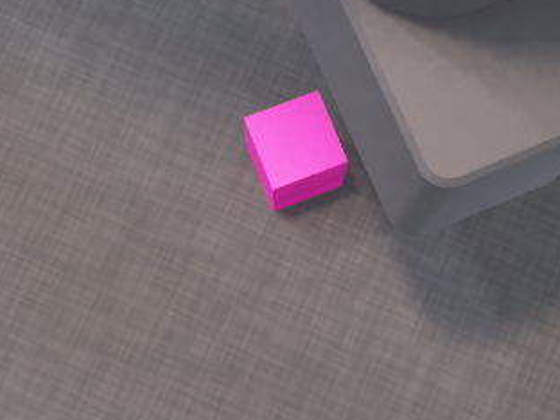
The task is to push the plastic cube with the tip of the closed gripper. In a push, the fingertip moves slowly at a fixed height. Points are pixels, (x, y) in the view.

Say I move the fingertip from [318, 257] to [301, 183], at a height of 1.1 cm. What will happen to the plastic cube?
It slides along with almost no turn.

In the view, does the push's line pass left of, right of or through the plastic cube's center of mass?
Through it
